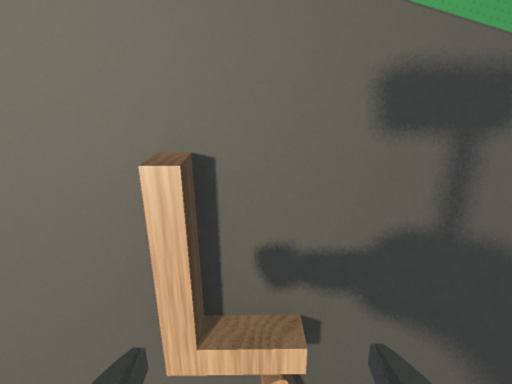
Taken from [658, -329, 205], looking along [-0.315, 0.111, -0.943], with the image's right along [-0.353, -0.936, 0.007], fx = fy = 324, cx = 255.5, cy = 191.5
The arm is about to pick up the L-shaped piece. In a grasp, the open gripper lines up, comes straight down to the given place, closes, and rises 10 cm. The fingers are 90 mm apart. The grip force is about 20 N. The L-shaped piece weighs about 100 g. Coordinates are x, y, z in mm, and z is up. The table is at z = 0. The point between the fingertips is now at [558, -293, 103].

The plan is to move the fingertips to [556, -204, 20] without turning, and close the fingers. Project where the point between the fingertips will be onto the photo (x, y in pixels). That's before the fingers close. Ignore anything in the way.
[134, 295]

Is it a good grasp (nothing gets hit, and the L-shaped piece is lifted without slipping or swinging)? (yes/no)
yes
